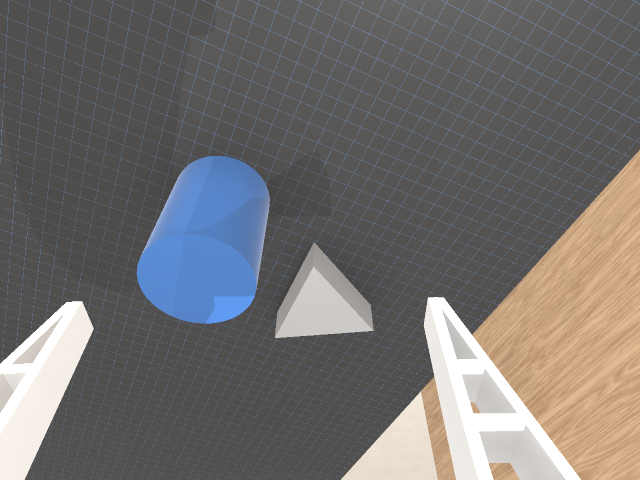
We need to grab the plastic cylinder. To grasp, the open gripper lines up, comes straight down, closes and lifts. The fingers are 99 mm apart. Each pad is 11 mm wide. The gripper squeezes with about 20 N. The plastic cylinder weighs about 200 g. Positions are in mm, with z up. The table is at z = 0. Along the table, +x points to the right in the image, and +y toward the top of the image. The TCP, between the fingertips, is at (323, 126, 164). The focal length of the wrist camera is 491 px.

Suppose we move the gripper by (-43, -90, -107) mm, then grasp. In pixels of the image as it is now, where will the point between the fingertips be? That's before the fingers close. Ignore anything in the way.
(213, 292)

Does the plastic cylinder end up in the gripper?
No
